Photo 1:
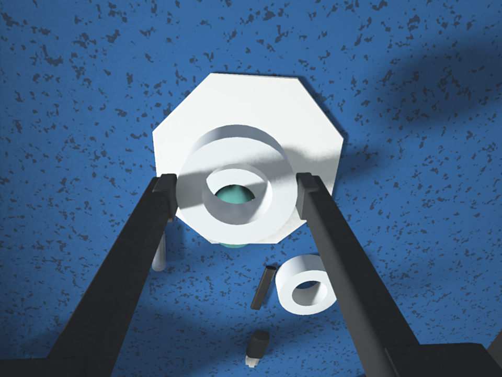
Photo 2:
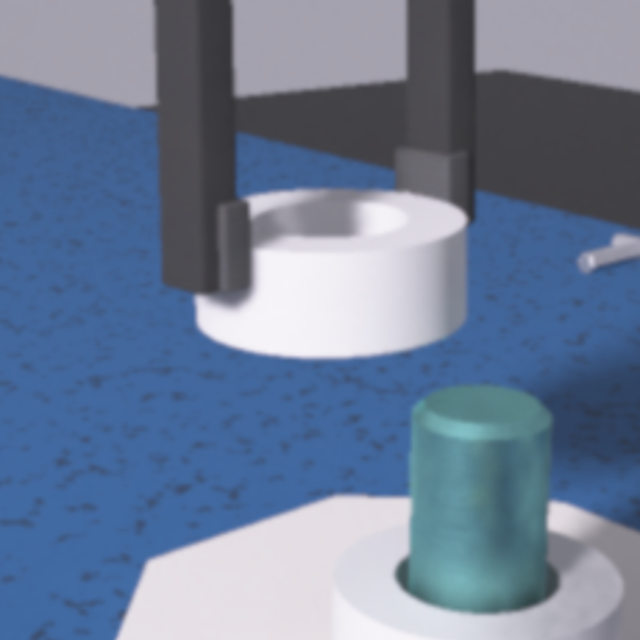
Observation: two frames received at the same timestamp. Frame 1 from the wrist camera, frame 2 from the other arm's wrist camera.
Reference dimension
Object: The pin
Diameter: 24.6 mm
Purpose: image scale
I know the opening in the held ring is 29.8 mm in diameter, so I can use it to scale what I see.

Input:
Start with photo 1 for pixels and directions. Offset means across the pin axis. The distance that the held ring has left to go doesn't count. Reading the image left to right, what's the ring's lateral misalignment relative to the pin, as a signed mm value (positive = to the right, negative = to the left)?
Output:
+2.5 mm

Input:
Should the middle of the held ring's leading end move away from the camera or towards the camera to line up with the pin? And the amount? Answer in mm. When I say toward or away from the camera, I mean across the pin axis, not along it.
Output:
Away, 38.9 mm

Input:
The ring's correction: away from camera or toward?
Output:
Away from the camera.

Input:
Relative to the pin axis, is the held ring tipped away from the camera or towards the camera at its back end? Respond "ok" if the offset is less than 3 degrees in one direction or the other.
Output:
ok

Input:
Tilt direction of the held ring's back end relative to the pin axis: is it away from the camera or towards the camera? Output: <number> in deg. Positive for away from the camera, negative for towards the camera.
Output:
-1

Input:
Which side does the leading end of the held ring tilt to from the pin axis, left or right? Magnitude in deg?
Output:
Right, 1 degree
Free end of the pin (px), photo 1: (235, 233)
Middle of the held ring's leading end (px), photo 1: (237, 176)
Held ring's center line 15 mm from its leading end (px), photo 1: (237, 191)
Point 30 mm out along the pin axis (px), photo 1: (236, 271)
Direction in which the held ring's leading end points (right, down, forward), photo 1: [-0.05, -0.46, 0.89]
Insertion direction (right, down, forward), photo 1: [-0.07, -0.47, 0.88]
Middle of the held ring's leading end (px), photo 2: (332, 315)
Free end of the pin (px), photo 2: (482, 404)
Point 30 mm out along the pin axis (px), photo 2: (486, 236)
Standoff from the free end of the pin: 7.4 mm
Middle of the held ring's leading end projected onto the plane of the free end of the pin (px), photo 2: (331, 352)
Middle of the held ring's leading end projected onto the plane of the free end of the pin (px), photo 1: (236, 170)

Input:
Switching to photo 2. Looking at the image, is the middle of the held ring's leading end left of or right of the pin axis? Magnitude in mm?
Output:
Left, 27.8 mm

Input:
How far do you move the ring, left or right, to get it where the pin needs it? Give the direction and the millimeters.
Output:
27.8 mm right
